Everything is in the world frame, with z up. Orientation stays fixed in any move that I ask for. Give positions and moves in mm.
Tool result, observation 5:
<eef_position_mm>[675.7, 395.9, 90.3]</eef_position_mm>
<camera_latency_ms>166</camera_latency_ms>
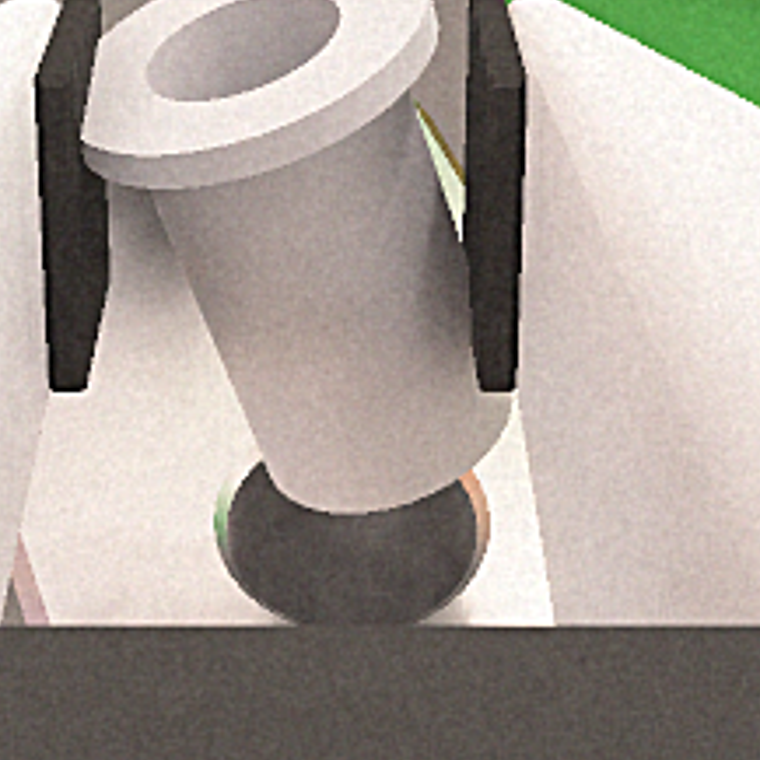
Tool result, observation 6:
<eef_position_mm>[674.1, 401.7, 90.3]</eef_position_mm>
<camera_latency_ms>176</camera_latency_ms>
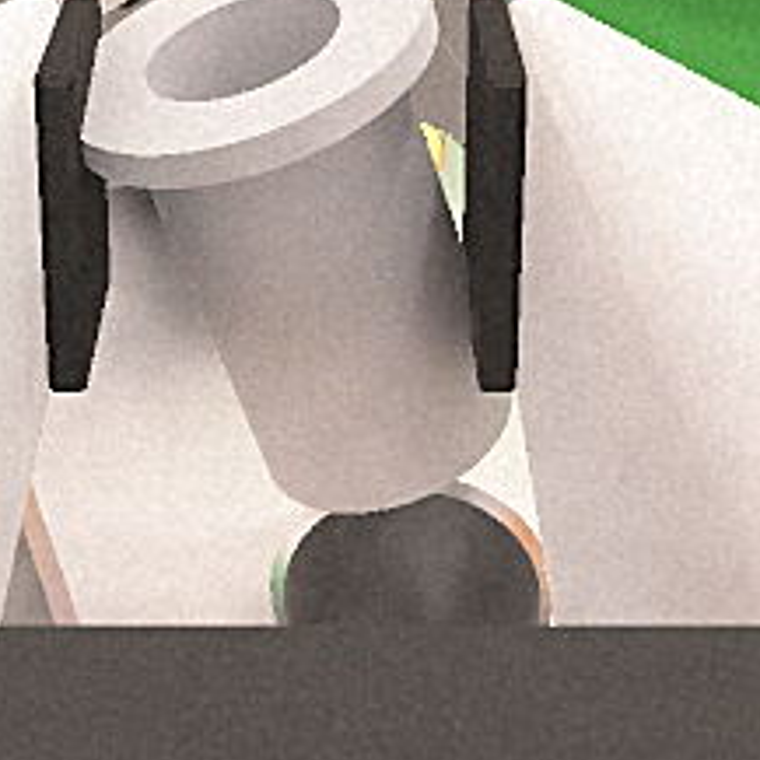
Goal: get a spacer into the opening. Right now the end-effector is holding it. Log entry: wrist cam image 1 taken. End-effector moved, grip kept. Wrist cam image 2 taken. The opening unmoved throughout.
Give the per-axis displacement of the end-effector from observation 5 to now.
[-1.6, 5.8, 0.0]
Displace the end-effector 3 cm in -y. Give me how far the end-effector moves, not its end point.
[0.0, -30.0, 0.0]
